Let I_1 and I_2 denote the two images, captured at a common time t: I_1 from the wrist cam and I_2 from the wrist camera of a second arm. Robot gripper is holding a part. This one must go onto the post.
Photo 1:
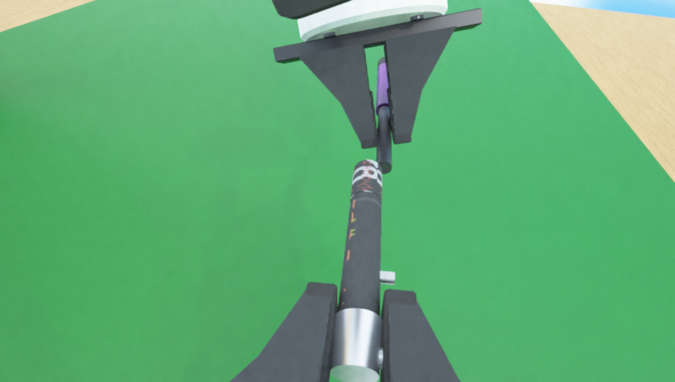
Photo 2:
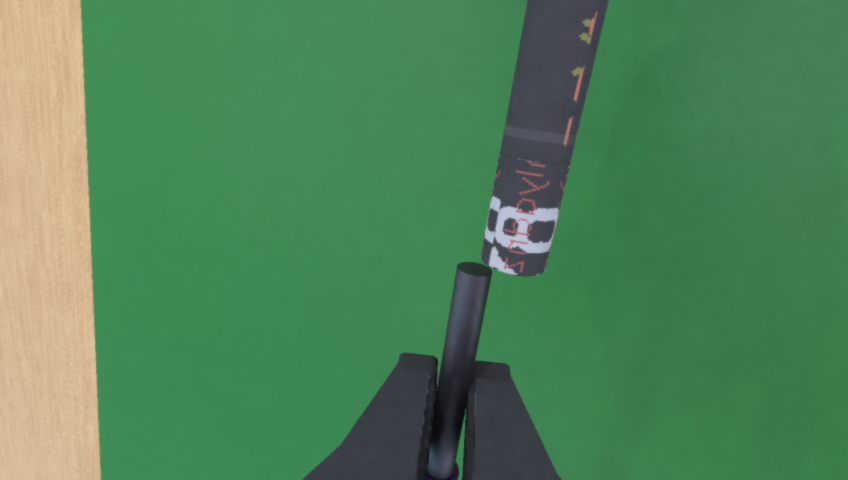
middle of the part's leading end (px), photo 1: (367, 170)
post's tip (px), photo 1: (383, 167)
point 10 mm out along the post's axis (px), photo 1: (383, 183)
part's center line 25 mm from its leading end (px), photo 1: (365, 215)
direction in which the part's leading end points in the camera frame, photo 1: [0.11, -0.66, 0.75]
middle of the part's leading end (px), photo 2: (512, 263)
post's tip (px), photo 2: (474, 268)
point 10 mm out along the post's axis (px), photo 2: (484, 215)
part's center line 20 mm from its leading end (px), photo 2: (536, 147)
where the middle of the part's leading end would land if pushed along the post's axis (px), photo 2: (509, 277)
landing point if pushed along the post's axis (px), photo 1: (368, 166)

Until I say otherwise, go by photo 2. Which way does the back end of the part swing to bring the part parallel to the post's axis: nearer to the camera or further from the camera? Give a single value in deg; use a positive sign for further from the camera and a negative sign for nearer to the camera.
0

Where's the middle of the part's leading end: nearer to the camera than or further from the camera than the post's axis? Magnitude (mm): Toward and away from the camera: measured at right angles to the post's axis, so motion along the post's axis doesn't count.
0.6 mm nearer

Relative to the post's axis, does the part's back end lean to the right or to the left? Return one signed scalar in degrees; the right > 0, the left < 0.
0

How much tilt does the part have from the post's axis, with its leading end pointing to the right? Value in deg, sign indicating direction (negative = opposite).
0

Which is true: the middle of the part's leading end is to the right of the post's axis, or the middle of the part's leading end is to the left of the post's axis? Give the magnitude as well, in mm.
6.3 mm right

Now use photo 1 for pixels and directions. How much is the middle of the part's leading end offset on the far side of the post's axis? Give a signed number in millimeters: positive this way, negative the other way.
-0.3

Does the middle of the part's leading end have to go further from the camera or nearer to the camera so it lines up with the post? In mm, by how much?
0.3 mm further
